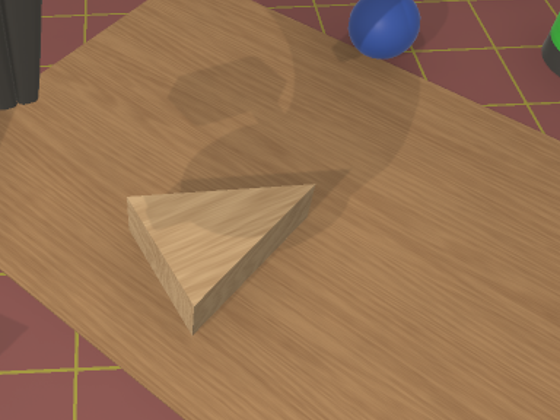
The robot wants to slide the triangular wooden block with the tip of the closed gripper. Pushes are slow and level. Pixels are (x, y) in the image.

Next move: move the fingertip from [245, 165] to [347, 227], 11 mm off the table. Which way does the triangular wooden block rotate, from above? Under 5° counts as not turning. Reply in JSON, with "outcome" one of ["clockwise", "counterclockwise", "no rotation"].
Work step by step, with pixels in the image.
In the image, it goes mostly right.
The center of mass is at [211, 242].
The push's line passes above the center of mass.
Pushing right, above the center of mass, turns it clockwise.
Answer: {"outcome": "clockwise"}
